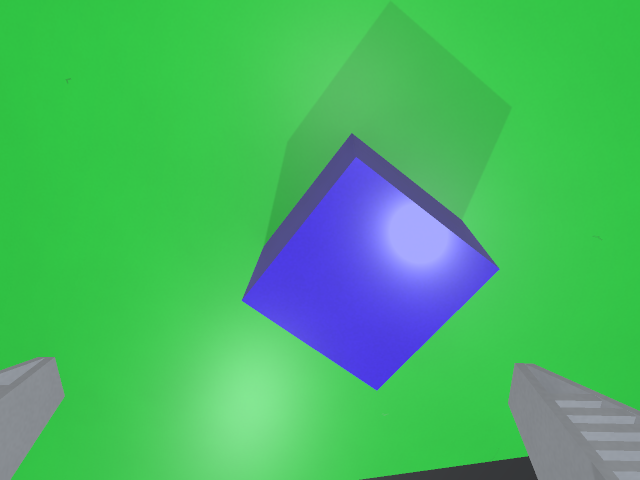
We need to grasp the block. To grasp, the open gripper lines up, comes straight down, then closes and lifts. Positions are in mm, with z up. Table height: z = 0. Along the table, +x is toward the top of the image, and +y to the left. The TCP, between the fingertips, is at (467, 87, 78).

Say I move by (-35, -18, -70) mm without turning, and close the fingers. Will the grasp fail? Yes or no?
Yes

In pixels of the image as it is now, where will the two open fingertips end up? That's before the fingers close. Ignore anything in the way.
(243, 335) and (477, 337)

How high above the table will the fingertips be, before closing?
9 mm
